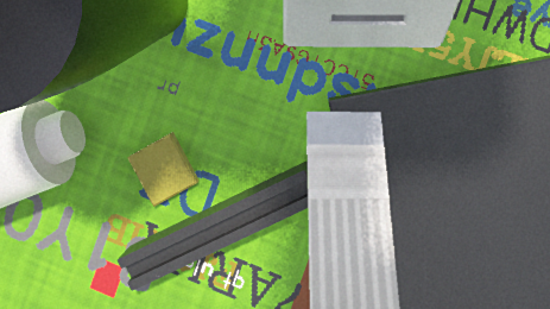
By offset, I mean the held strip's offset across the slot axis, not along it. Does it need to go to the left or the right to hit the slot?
right
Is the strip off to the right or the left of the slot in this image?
The left
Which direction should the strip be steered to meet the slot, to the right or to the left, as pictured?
It should be steered to the right.
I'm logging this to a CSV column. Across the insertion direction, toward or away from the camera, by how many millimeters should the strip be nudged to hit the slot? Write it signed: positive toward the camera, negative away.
1.9
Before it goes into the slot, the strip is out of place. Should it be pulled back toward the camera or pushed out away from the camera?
Pulled back
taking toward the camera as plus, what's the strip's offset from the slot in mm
-1.9 mm
